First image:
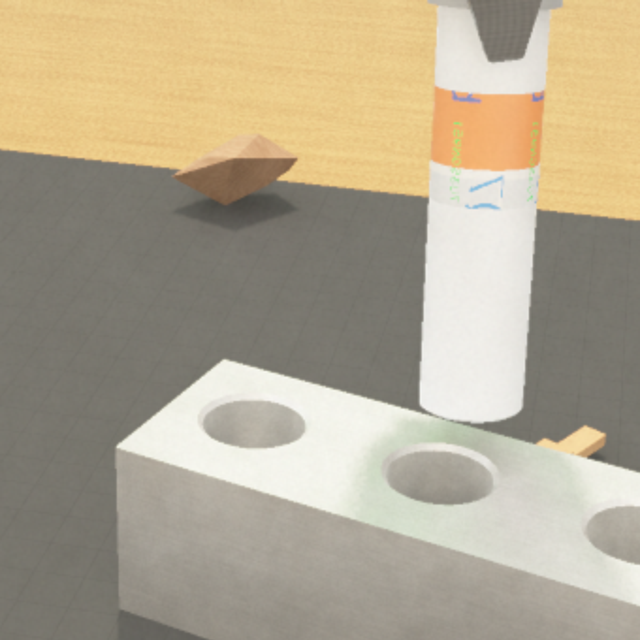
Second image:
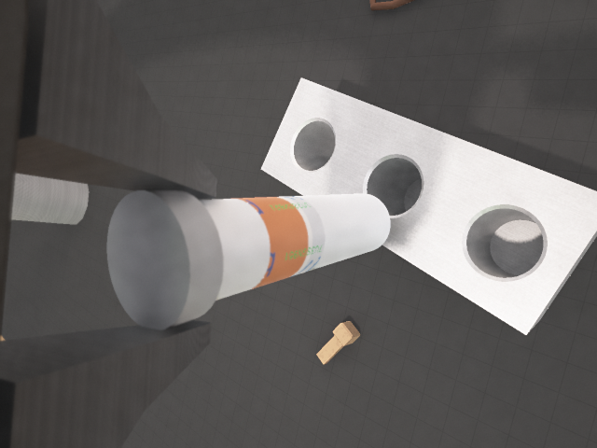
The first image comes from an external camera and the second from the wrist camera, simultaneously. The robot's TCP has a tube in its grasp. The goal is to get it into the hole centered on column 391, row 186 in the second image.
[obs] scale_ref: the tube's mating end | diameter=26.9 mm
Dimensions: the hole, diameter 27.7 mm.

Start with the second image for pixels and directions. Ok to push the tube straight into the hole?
Not yet. Tilt the tube's back end 9° up in the image and 4° farther from the camera, pivoting on its leading end. Move the tube 19.9 mm up in the image and 3.3 mm closer to the camera. Then guide it straight in.
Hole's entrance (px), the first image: (440, 473)
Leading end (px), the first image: (470, 406)
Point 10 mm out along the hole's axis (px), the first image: (443, 439)
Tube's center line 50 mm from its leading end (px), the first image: (481, 218)
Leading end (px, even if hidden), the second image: (363, 222)
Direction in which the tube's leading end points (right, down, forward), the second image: [0.57, -0.08, 0.81]
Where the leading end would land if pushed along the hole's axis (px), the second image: (373, 224)
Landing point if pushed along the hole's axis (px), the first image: (467, 438)
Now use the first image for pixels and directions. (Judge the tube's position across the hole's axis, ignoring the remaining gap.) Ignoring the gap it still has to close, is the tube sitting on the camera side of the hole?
No
